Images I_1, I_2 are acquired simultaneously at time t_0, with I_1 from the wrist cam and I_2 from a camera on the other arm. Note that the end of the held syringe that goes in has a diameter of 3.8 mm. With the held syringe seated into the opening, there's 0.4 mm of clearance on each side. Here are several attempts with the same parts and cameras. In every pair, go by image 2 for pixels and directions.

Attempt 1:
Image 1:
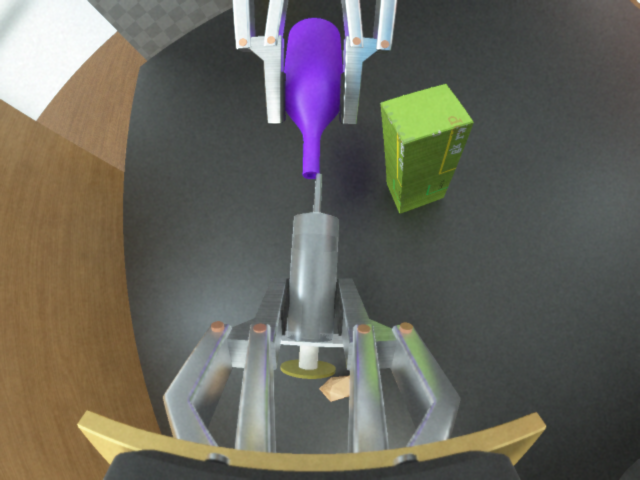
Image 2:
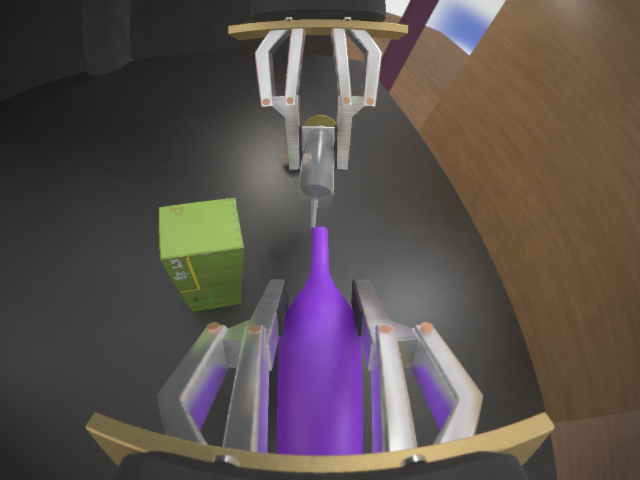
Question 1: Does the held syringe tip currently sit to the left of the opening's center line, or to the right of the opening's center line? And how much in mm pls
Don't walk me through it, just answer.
4.1 mm left

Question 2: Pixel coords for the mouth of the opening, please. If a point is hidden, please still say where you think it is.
[320, 230]

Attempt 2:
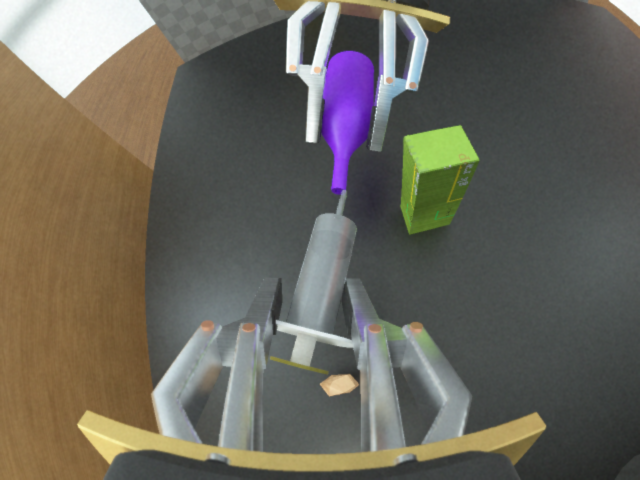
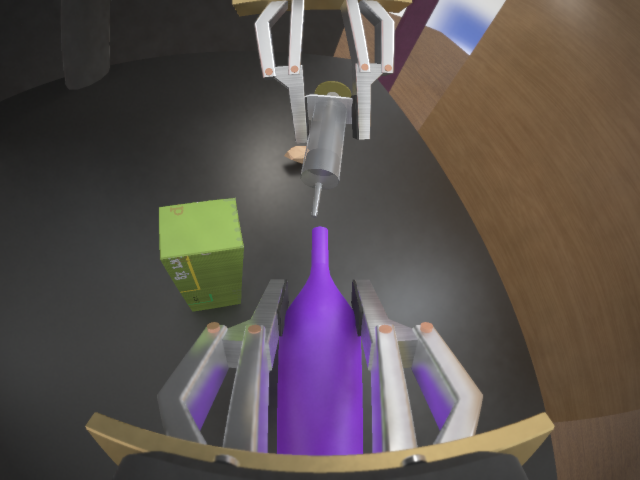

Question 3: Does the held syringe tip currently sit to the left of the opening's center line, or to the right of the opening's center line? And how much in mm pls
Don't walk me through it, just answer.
3.3 mm left

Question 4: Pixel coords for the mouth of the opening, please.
[320, 230]

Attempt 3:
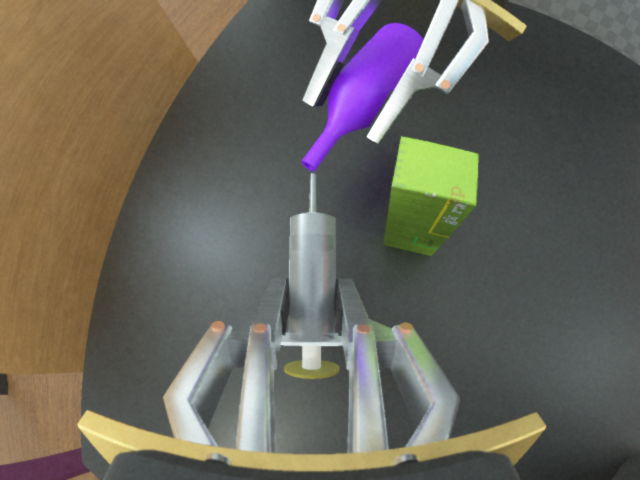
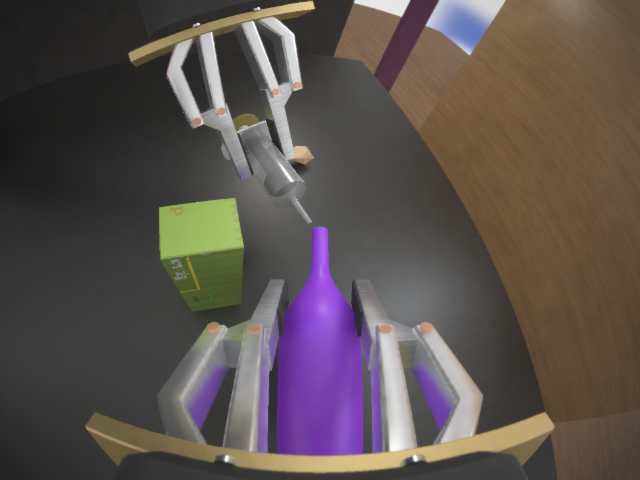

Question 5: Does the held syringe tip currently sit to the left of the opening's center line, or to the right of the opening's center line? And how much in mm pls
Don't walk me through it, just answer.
5.2 mm left

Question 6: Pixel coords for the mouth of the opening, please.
[320, 230]

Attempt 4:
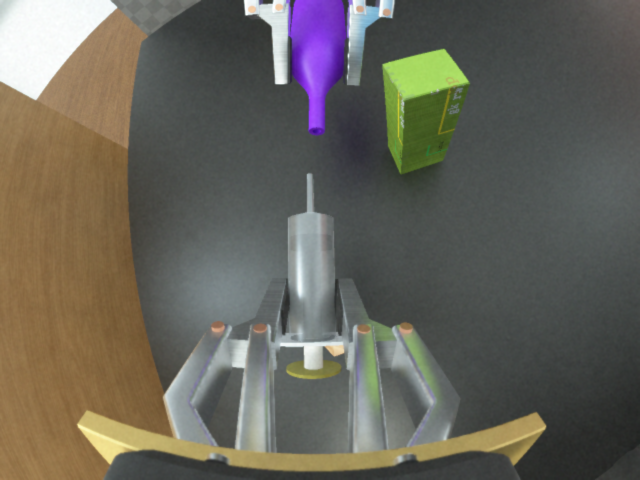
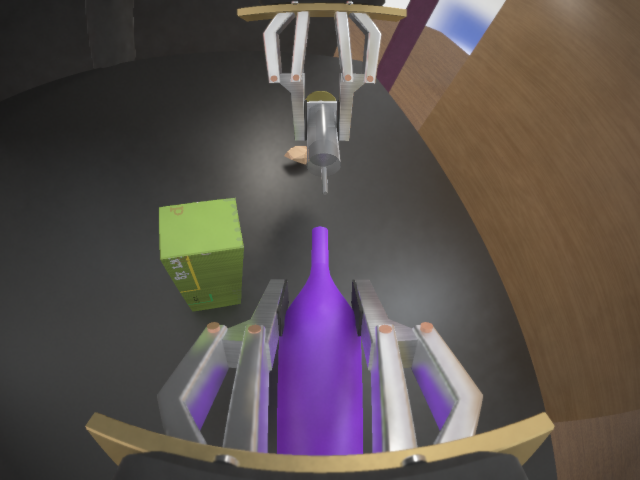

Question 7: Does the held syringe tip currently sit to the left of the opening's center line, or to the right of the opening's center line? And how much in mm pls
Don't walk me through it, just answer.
3.1 mm right

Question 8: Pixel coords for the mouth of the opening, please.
[320, 230]

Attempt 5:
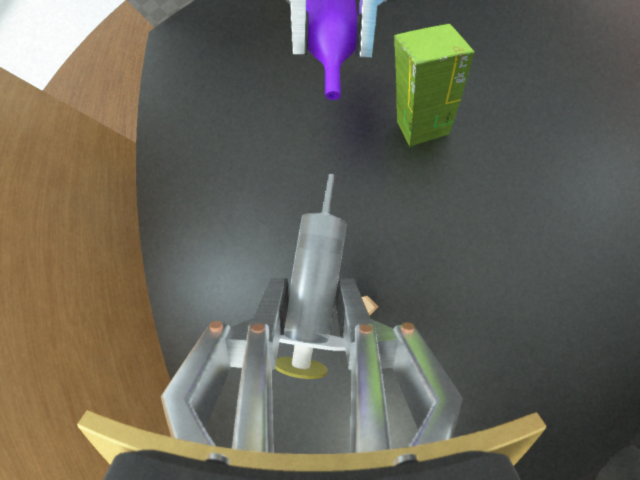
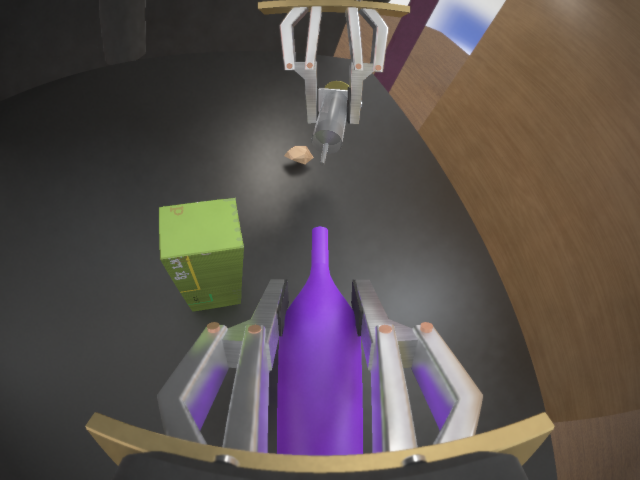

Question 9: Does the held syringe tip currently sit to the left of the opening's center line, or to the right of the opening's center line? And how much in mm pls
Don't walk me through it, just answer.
1.3 mm right

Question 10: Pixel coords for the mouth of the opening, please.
[320, 230]
